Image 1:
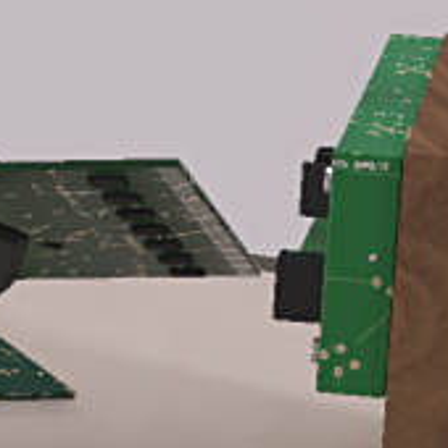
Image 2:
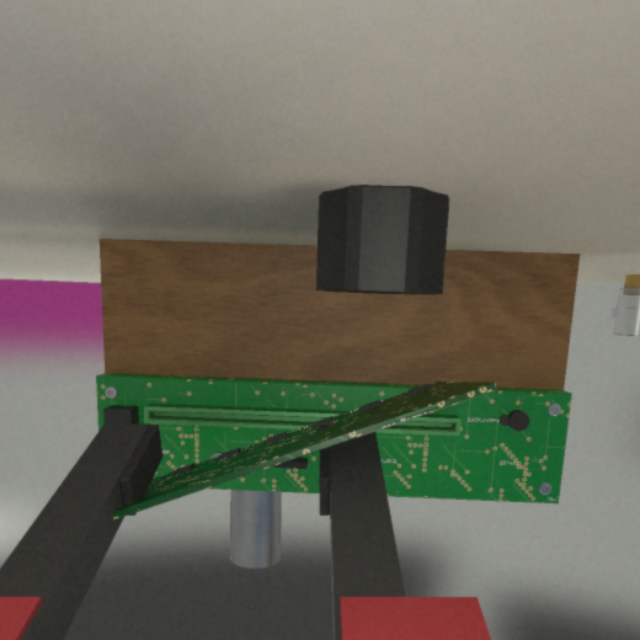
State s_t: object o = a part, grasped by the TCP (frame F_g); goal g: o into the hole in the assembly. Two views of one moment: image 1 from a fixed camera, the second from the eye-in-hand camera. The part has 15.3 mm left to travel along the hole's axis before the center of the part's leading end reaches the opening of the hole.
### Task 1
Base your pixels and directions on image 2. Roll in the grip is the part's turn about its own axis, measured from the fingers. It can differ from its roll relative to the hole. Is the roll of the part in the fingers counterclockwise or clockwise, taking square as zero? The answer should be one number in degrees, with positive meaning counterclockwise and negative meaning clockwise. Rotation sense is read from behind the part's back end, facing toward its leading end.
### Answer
19
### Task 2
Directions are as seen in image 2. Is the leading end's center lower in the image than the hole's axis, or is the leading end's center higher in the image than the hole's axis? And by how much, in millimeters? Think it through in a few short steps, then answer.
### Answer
Leading end at (282, 437), hole at (301, 421)
Gap along the axis ≈ 15.3 mm
Pushed straight in, it lands at (286, 427)
Its miss has a component of 6.4 px down in the image
Scale that way ≈ 3.01 px/mm
Offset = 6.4 / 3.01 = 2.1 mm
Answer: Lower, 2.1 mm
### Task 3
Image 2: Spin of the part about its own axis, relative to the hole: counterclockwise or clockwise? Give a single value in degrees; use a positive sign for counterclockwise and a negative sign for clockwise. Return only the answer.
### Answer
21
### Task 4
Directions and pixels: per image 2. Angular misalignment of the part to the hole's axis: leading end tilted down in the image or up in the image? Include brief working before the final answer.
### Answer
Leading end at (282, 437)
50 mm back along its center line: (268, 458)
If it were straight, that would be at (260, 482)
The difference has a component of 24.3 px up in the image
At about 4.33 px/mm, that's 24.3 / 4.33 = 5.6 mm
Its back end leans asin(5.6 / 50) = 6° that way, so its leading end points down in the image
Answer: Down
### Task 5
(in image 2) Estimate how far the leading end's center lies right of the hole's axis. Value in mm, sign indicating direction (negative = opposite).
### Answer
-4.8
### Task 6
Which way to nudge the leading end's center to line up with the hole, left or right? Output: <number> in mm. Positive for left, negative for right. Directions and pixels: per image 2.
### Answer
-4.8
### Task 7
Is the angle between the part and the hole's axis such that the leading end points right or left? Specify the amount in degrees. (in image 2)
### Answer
Left, 2 degrees
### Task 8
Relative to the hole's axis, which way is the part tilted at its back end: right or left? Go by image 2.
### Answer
Right
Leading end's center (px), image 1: (223, 221)
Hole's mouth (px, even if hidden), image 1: (311, 237)
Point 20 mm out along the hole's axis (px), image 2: (296, 433)
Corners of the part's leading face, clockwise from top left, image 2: (135, 484), (429, 384), (430, 389), (137, 489)
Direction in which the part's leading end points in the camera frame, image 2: [0.00, -0.10, 0.99]
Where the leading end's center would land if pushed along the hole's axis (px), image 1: (310, 229)
